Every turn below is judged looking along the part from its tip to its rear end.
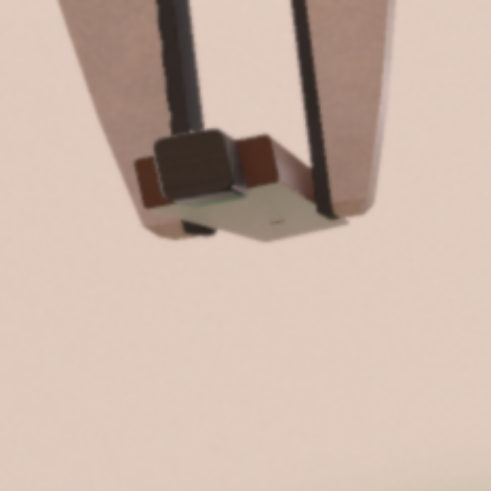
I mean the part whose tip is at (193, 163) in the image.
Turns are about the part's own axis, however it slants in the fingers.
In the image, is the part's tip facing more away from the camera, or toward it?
Toward

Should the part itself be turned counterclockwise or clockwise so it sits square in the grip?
Clockwise
